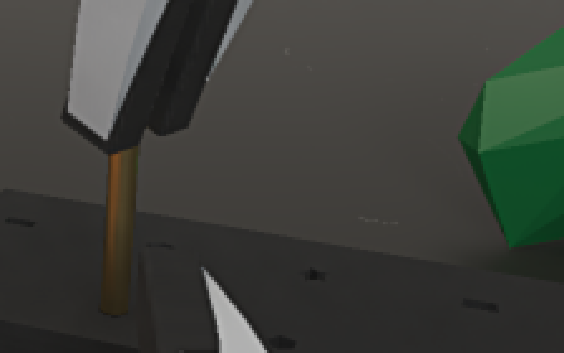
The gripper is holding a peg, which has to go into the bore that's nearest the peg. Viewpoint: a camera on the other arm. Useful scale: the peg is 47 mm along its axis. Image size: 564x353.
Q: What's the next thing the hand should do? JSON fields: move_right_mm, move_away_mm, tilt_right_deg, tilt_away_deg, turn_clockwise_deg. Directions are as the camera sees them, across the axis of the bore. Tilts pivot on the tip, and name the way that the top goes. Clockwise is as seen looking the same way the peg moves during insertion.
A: {"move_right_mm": 0.0, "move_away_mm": 0.1, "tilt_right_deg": 0, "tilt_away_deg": 0, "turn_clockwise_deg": 0}
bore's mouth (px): [114, 309]
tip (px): [114, 308]
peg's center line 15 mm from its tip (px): [119, 222]
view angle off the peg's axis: 63.5 degrees
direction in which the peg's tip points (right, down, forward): [-0.02, 0.90, 0.44]
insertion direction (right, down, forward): [-0.02, 0.90, 0.44]
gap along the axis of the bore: 0.2 mm
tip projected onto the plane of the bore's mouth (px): [114, 309]
